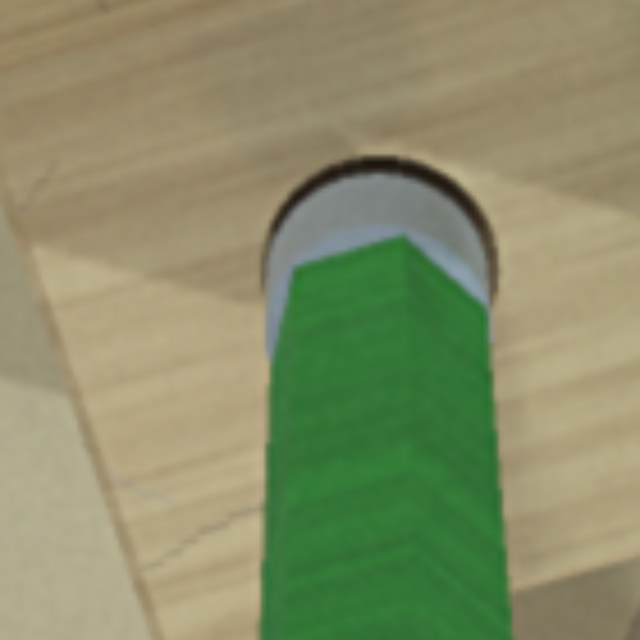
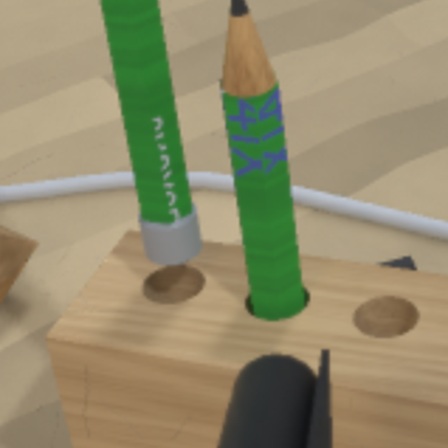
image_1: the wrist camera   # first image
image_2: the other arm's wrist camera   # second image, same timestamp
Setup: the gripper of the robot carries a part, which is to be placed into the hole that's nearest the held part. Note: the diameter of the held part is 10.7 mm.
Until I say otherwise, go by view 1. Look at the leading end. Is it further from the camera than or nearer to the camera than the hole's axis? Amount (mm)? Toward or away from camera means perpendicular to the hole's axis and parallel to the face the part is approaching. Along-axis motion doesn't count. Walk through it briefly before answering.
View 1: leading end at [376, 273], hole at [380, 269]
View 2: leading end at [174, 252], hole at [173, 284]
Let g be the gap along the axis, d the offset away from view 1's camera, and s the offset to the right in view 1
s ≈ -0.2 mm
In view 1 it looks 0.2 mm out along the axis: 0.31 g + 0.95 d = 0.2
In view 2 it looks 5.8 mm out along the axis: 0.8 g - 0.41 d - 0.43 s = 5.8
Solving: g = 6.2 mm, d = -1.8 mm
Final answer: nearer, 1.8 mm
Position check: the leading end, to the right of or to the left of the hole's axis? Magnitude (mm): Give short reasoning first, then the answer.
Leading end at [376, 273], hole at [380, 269]
Gap along the axis ≈ 6.2 mm
Pushed straight in, it lands at [376, 234]
Its miss has a component of 3.3 px to the left
Scale that way ≈ 20.06 px/mm
Offset = 3.3 / 20.06 = 0.2 mm
Final answer: left, 0.2 mm
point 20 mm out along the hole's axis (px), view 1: [382, 404]
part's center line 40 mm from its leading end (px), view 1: [382, 573]
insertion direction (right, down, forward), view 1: [0.01, -0.31, 0.95]
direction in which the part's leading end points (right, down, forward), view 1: [0.01, -0.31, 0.95]
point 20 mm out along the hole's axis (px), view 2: [157, 196]
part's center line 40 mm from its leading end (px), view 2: [140, 63]
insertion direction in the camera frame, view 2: [0.06, 0.82, 0.56]
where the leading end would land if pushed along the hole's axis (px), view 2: [179, 278]
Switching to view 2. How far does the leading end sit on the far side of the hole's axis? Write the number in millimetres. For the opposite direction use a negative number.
1.4
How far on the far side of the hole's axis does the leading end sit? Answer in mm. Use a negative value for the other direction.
1.4
